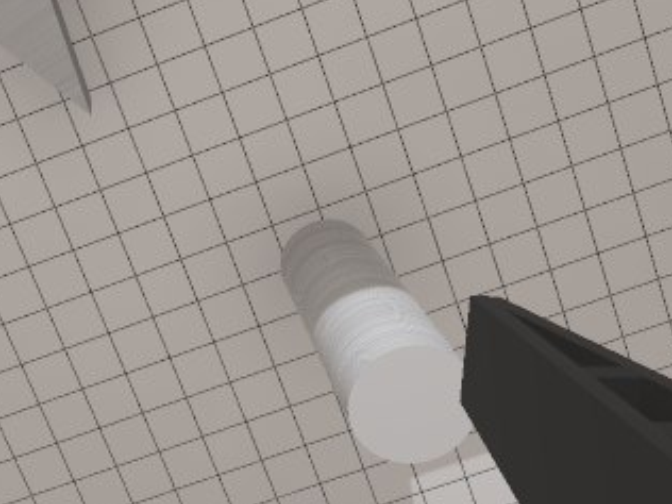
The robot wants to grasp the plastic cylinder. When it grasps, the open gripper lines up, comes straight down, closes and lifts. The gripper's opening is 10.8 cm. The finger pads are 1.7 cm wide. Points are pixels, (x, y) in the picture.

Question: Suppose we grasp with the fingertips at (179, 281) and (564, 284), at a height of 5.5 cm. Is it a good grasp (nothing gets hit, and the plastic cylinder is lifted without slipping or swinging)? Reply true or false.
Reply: true
